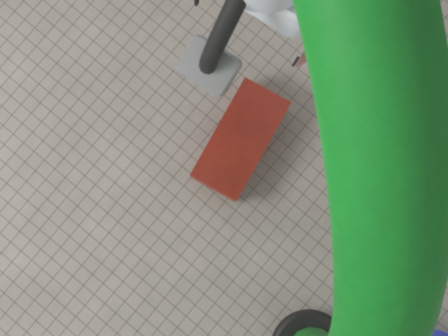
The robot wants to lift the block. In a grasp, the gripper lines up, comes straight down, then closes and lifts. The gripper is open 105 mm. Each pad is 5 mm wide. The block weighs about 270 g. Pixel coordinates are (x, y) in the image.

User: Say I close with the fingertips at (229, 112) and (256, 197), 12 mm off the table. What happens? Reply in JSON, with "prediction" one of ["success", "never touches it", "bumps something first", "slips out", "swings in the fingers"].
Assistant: {"prediction": "bumps something first"}
